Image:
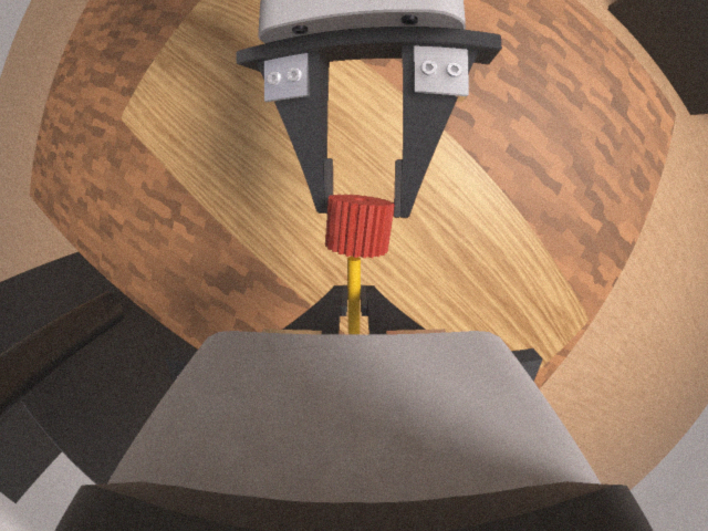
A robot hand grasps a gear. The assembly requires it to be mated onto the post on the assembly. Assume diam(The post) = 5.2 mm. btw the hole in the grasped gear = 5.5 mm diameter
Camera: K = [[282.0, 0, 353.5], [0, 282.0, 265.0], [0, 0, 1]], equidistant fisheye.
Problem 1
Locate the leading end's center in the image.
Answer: (356, 246)
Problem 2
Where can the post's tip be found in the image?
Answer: (353, 258)
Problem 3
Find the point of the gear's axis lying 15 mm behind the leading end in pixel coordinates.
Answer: (360, 206)
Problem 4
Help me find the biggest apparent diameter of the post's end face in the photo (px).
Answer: 13 px
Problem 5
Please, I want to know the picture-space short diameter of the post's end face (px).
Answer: 5 px
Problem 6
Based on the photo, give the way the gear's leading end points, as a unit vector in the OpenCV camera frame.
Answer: [-0.10, 0.92, 0.37]
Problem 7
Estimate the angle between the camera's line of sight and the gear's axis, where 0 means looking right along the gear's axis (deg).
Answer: 72°
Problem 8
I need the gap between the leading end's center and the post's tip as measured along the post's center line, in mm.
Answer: 6.3 mm
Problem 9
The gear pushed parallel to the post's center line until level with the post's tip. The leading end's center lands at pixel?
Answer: (356, 262)
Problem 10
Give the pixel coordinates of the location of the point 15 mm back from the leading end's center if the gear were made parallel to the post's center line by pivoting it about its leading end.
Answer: (356, 206)
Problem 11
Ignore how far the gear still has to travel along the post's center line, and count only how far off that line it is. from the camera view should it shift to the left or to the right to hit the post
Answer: to the left
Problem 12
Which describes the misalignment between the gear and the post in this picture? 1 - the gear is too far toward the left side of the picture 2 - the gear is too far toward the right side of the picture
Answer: 2
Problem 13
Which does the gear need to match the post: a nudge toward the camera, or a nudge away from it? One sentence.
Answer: It needs a nudge away from the camera.
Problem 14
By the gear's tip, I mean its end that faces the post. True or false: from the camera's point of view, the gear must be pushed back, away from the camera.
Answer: True
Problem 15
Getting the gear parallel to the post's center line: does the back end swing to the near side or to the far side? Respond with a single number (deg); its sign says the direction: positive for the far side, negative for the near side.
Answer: -1
